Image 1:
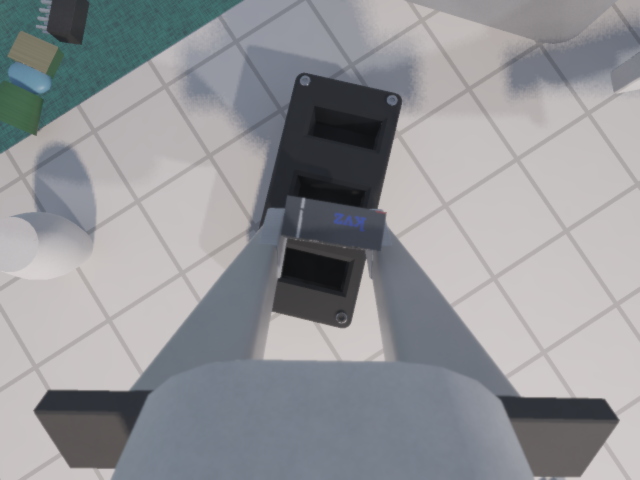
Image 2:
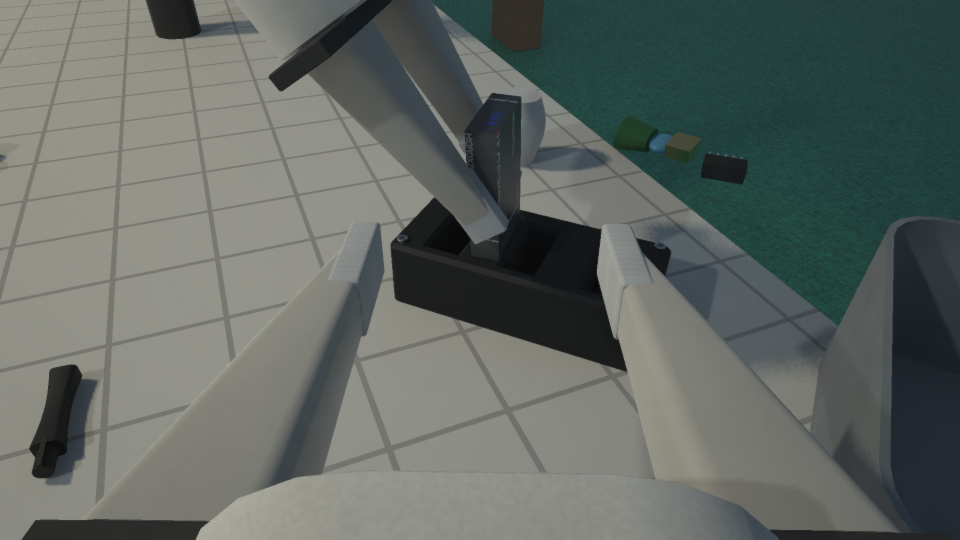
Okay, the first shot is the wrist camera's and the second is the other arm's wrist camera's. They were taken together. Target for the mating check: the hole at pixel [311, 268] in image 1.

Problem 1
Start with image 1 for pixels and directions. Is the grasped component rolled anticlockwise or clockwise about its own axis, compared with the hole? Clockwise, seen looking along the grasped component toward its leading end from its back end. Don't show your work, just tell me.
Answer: anticlockwise
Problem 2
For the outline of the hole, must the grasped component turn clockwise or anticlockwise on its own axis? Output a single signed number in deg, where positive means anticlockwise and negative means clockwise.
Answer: -4
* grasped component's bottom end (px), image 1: (321, 230)
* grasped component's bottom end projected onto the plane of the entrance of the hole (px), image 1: (321, 230)
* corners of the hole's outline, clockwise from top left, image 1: (280, 245), (350, 261), (342, 292), (272, 275)
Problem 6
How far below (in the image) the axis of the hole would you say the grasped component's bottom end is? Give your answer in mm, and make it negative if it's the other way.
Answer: -18.7
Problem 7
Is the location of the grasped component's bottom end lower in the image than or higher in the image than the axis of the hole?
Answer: higher
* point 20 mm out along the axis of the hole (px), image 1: (309, 269)
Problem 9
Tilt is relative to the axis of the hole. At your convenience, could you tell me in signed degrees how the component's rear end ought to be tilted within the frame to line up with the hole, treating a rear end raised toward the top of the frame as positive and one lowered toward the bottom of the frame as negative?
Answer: +2°
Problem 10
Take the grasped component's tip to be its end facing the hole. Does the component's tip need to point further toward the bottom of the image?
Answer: Yes
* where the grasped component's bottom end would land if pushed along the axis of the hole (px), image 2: (496, 239)
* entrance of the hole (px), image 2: (459, 228)
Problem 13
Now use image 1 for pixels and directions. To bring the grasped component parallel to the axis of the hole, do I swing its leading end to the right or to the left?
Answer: right
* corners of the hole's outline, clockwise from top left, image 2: (460, 207), (488, 214), (458, 252), (427, 244)
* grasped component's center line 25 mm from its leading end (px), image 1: (325, 228)
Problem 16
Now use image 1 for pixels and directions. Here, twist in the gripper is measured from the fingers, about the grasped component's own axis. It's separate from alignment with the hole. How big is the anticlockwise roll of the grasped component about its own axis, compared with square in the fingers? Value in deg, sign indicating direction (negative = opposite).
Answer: -9
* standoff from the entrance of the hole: 1.6 mm
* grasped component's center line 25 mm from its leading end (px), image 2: (495, 191)
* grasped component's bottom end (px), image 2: (496, 236)
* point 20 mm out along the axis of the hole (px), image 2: (459, 192)
